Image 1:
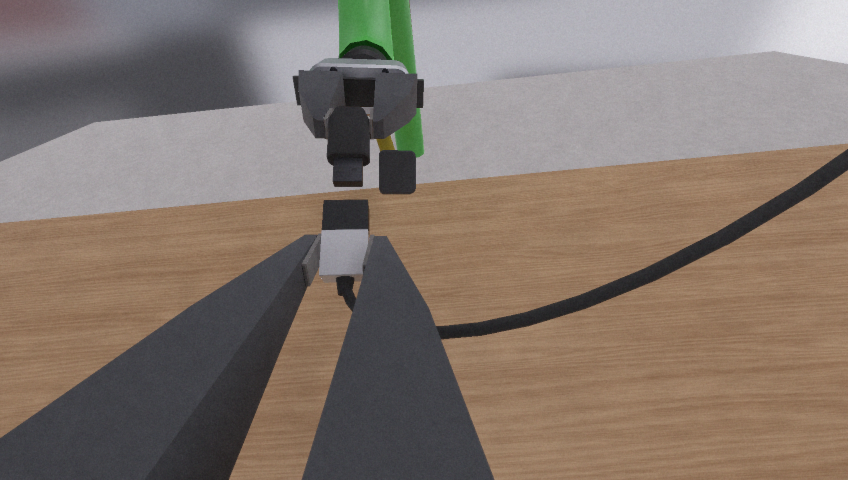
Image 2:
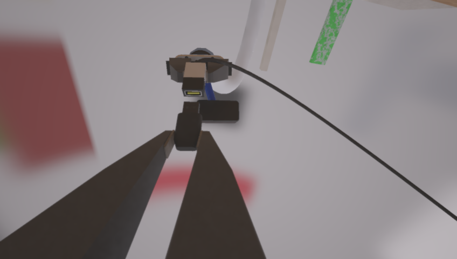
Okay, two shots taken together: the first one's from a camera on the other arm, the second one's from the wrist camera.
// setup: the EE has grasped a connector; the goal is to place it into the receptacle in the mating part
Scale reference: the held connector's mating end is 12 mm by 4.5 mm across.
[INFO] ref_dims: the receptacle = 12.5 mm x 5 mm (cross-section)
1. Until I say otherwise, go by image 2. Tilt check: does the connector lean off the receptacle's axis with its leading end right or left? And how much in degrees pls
0°
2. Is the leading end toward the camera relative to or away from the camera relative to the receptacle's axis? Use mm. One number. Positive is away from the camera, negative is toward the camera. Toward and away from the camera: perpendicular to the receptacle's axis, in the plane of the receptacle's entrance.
0.0
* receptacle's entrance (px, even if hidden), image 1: x=347, y=205
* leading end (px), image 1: x=347, y=184
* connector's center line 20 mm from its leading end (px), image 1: x=349, y=145
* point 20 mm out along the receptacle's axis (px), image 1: x=348, y=164
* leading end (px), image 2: x=191, y=103
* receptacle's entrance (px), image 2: x=193, y=93
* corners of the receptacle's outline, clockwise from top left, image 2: x=184, y=91, x=200, y=91, x=201, y=95, x=186, y=95
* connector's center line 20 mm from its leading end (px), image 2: x=189, y=125
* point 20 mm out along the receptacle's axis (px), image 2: x=190, y=113
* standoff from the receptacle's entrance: 10.0 mm
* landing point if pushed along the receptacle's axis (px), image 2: x=193, y=93
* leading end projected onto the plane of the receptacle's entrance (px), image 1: x=347, y=205
